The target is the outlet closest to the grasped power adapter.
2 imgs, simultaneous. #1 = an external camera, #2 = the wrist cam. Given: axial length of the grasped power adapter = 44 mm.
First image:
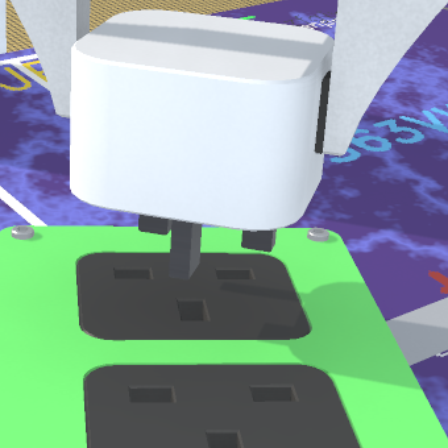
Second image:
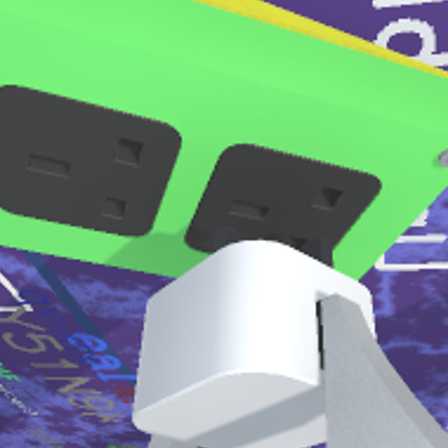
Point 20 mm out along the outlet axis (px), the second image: (277, 282)
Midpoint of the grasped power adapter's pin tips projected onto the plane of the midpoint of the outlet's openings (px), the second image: (257, 211)
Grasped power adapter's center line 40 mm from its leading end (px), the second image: (255, 405)
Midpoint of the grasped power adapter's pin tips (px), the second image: (257, 246)
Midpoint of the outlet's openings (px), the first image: (189, 292)
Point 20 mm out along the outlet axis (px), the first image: (194, 203)
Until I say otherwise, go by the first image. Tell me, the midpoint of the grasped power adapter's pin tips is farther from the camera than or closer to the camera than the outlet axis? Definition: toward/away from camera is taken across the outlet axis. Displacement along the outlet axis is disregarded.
Closer
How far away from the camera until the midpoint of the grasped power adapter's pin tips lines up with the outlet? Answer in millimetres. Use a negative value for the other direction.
5
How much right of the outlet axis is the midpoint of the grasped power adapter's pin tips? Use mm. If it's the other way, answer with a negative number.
1
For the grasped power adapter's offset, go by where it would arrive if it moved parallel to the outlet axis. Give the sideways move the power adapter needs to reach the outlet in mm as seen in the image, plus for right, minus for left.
-1 mm
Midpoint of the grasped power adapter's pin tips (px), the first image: (194, 256)
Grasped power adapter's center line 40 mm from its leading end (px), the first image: (206, 60)
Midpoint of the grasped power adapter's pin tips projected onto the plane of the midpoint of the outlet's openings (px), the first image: (191, 304)
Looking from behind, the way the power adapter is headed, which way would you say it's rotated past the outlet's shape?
Clockwise.
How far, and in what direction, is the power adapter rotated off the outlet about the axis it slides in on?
21.5 degrees clockwise
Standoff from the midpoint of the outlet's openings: 11 mm
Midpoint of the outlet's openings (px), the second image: (276, 216)
